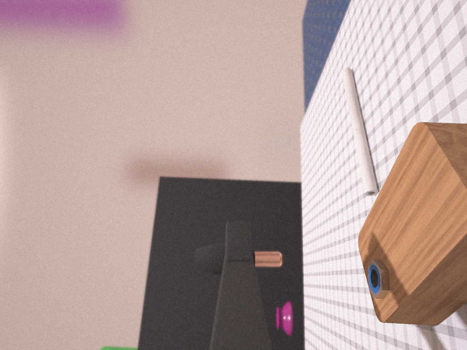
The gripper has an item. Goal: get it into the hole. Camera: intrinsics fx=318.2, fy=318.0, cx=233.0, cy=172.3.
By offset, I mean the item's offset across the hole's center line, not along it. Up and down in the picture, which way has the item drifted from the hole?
Up
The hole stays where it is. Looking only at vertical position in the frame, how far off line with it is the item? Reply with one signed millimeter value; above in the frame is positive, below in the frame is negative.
+5.2 mm
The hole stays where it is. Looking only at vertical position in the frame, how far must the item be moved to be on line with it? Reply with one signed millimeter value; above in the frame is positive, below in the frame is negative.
-5.2 mm
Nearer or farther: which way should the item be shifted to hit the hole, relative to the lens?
Nearer
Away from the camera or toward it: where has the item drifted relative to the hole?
Away from it
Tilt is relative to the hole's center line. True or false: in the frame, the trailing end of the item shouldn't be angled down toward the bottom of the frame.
True
